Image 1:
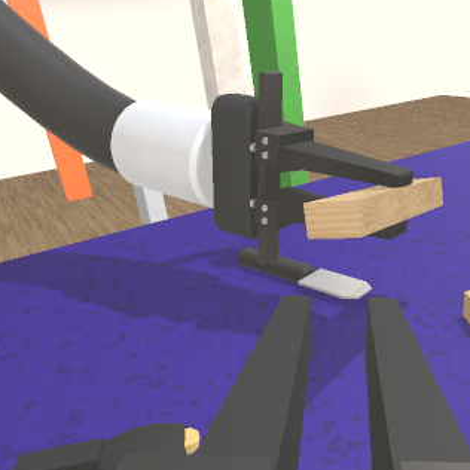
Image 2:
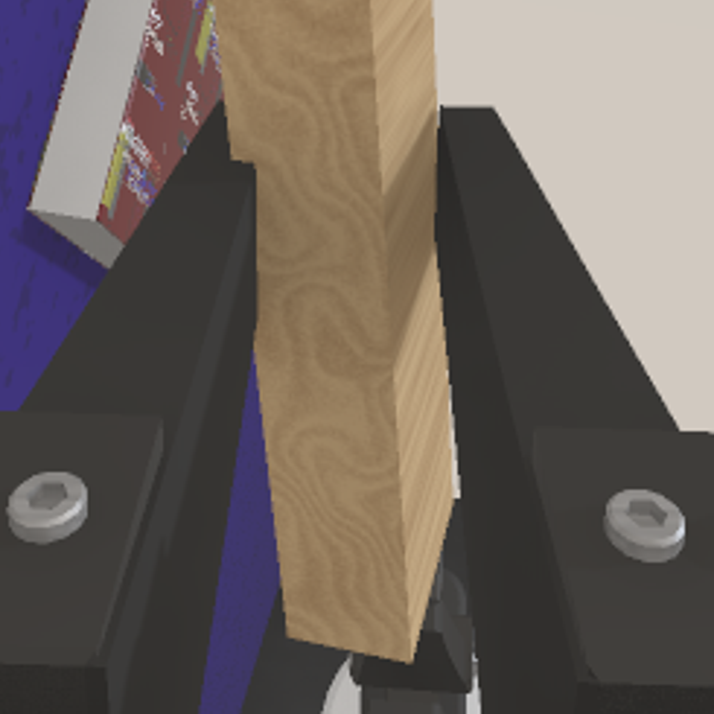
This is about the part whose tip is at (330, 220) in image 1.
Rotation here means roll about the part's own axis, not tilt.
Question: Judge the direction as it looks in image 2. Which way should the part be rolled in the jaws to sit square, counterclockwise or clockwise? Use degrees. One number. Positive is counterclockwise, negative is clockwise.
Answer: 15
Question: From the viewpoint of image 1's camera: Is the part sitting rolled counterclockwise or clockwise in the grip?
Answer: counterclockwise
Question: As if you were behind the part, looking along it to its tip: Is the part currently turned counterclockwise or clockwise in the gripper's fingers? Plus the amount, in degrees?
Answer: clockwise, 15 degrees
